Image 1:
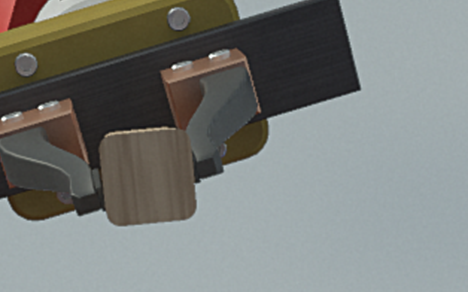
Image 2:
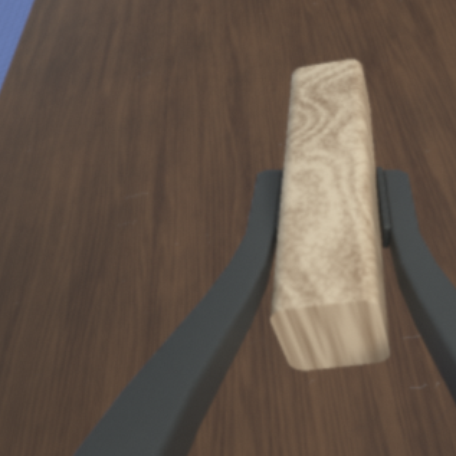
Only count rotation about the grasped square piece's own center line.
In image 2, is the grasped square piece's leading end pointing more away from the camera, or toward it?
Away
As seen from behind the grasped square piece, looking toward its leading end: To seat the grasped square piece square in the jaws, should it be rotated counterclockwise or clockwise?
Clockwise
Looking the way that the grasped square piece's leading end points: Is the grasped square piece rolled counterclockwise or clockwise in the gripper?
Counterclockwise
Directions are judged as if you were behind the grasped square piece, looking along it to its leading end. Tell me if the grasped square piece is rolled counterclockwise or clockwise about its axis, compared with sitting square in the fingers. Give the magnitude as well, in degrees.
Counterclockwise, 11°
